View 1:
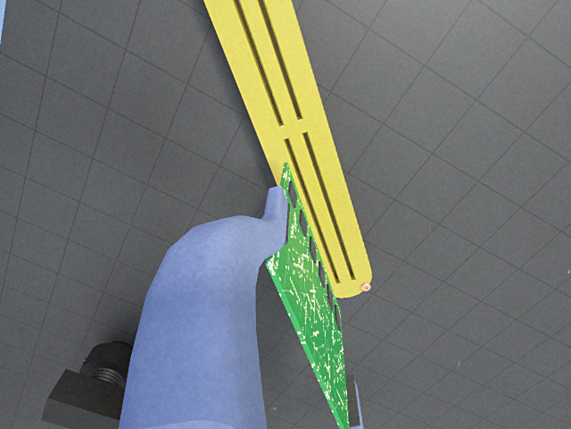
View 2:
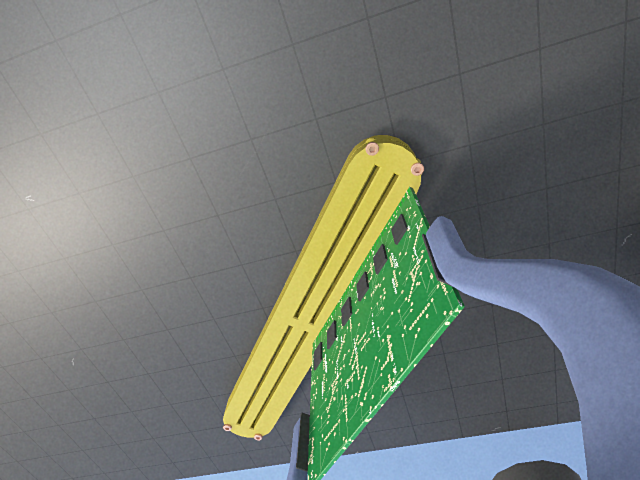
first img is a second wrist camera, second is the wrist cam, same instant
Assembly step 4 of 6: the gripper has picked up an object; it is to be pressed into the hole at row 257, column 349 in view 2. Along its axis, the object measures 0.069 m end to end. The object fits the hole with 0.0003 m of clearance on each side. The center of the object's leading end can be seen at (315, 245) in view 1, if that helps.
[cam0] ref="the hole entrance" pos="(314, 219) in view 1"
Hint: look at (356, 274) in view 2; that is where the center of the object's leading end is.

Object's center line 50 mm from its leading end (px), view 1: (315, 325)
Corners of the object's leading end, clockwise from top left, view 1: (285, 167), (289, 166), (339, 308), (336, 308)
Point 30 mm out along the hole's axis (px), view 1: (316, 254)
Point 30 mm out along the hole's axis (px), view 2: (351, 297)
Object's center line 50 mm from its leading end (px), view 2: (366, 364)
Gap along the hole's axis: 17.7 mm
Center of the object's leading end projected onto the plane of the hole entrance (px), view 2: (355, 253)
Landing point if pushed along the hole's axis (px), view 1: (314, 226)
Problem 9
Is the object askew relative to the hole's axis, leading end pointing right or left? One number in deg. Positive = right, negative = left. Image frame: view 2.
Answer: -2
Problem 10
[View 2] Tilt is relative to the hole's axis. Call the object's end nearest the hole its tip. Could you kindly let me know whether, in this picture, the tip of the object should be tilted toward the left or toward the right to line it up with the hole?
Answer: The tip should be tilted toward the right.
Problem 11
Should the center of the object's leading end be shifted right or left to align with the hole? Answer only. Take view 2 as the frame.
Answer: Left
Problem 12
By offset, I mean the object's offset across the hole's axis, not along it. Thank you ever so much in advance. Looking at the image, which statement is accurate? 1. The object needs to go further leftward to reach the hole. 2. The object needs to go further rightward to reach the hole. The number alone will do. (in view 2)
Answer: 1
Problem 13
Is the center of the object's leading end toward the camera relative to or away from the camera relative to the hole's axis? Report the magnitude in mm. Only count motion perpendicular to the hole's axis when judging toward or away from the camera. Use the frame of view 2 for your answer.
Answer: Toward, 2.5 mm
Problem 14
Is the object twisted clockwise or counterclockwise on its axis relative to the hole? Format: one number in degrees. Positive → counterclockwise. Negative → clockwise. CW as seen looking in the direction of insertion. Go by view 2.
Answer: -1
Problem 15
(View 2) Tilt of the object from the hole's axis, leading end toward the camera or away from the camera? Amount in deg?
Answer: Toward, 1 degree
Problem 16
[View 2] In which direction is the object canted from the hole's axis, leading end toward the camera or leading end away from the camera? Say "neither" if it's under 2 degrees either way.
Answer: neither
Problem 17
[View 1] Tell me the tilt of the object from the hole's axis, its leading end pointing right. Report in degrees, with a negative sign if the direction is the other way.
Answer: 2
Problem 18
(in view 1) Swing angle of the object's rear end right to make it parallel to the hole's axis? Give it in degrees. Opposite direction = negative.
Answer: 2
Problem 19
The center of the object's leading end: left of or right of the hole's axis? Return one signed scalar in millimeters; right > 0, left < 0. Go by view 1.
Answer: -0.3
